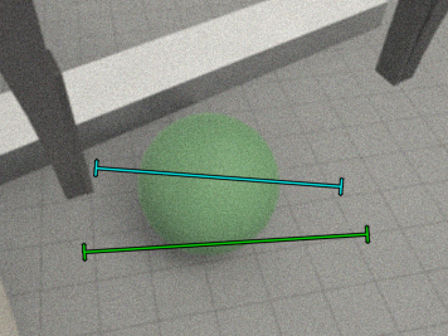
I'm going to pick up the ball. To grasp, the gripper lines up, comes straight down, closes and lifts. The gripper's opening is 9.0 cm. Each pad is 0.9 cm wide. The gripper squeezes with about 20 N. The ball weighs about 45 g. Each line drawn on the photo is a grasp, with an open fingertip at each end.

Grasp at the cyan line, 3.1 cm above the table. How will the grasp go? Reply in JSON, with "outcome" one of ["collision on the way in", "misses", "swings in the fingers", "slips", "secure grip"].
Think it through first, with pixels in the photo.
Open fingertips: [96, 168] and [341, 186]
Way in: clear.
The fingers overlap it by 2.2 cm from their tips.
Width at the pads: 5.0 cm
Once gripped, the pads press on it about 10° from head-on.
Weight: about 45 g
Center of mass: [208, 184], 0.1 cm horizontally from the middle of where it's gripped
The pads can hold that.
Answer: {"outcome": "secure grip"}
